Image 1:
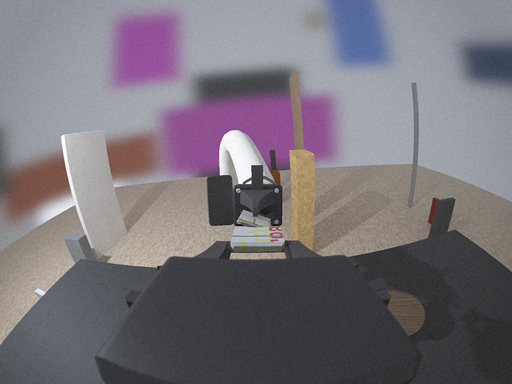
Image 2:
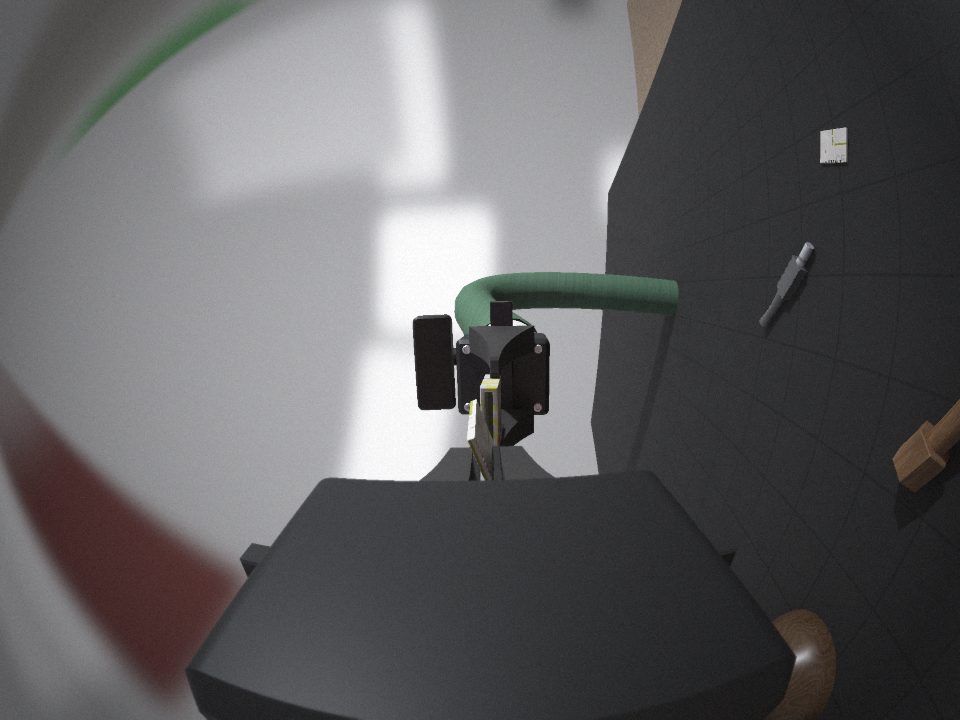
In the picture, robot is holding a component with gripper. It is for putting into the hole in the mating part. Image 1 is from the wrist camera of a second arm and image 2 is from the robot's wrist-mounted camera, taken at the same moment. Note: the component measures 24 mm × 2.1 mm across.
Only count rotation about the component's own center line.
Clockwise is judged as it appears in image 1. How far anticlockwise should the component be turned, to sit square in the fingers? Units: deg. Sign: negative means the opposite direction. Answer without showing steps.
19
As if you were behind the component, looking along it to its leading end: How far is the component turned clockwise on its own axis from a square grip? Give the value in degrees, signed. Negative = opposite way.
-19
